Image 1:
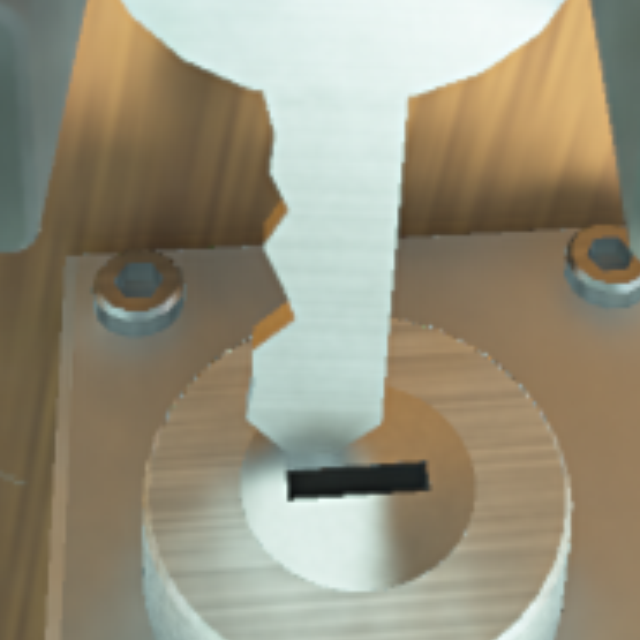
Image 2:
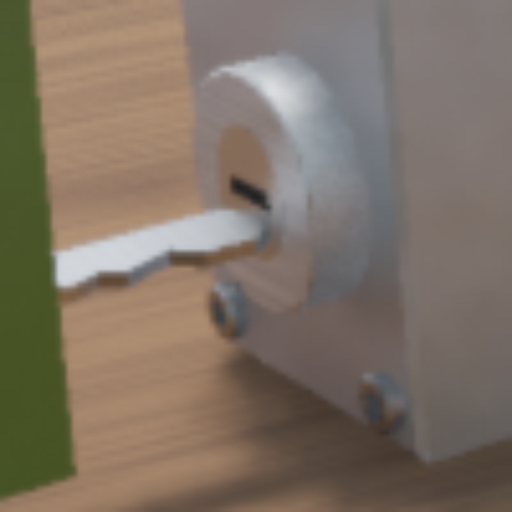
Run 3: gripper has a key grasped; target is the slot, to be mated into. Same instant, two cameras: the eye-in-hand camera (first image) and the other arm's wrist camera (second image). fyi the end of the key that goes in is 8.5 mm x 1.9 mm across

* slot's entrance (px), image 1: (357, 481)
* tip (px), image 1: (310, 442)
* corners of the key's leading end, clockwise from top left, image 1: (290, 428), (331, 430), (330, 456), (289, 454)
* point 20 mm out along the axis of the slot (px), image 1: (370, 236)
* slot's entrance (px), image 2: (250, 193)
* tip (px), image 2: (264, 225)
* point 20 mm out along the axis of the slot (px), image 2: (75, 240)
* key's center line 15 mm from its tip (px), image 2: (132, 261)
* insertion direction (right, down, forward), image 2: [0.85, -0.27, 0.45]
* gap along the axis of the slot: 0 mm
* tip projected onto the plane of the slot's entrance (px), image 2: (265, 225)
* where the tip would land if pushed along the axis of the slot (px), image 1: (310, 444)

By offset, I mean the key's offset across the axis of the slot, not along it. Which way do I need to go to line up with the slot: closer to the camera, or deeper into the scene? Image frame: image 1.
Closer to the camera.

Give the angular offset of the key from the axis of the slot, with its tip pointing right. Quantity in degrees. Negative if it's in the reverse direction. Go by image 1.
-0.9

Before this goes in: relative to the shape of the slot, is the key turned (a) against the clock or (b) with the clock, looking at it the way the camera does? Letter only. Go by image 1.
b

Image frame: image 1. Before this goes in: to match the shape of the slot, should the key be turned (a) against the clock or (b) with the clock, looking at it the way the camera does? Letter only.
a
